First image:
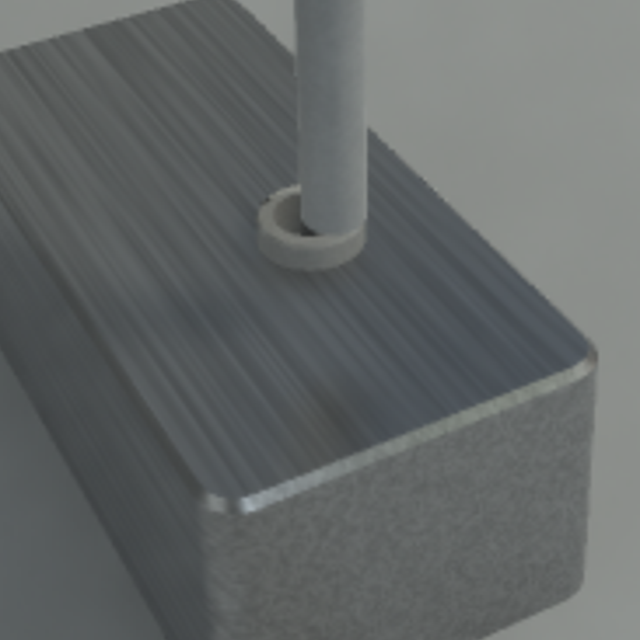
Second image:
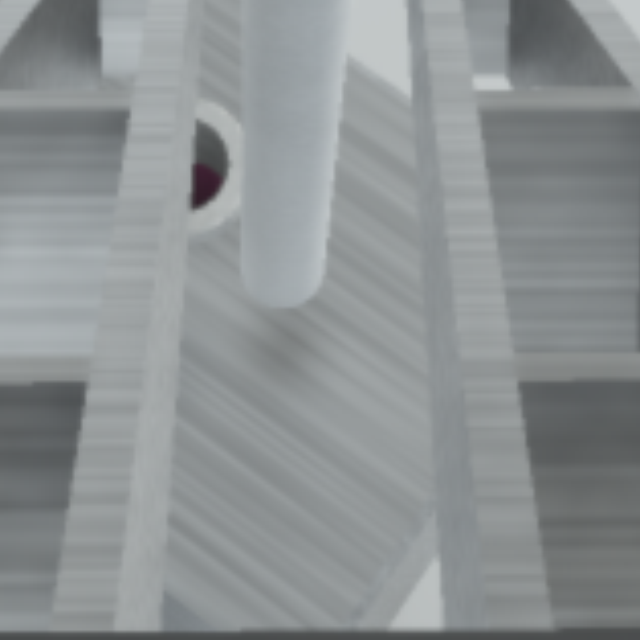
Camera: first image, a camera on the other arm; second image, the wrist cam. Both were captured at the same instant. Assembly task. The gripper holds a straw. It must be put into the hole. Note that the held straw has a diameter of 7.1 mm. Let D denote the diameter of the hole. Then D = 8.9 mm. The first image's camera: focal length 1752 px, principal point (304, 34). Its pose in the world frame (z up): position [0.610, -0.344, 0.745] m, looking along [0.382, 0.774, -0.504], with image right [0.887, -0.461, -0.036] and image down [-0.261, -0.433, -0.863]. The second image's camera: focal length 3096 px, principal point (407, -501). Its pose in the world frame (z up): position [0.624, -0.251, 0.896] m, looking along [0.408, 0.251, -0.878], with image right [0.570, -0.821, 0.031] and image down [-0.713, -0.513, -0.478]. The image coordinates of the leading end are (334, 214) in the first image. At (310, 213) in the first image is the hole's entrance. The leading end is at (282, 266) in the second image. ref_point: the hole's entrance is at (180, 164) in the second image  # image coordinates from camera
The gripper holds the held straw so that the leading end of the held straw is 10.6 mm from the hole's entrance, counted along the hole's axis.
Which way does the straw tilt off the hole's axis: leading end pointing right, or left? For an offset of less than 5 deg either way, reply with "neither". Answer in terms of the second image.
neither
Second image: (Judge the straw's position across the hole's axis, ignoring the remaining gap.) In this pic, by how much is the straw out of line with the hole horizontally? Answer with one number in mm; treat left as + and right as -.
-8.2 mm
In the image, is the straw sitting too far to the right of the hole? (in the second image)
Yes
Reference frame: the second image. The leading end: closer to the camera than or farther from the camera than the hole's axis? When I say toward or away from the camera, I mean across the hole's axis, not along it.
closer
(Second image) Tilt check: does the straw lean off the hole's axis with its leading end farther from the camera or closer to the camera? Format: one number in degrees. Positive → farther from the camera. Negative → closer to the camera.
1
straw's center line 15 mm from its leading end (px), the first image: (331, 97)
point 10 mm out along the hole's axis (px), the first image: (307, 142)
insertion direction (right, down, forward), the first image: [0.04, 0.86, 0.50]
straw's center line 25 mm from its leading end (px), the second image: (286, 185)
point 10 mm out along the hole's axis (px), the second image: (176, 130)
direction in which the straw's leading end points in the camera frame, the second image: [-0.05, 0.47, 0.88]
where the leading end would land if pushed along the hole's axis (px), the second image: (282, 298)
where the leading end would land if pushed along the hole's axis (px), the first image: (336, 292)
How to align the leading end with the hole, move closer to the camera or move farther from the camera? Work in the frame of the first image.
farther
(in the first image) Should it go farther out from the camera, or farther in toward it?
Farther out from the camera, 14.9 mm.
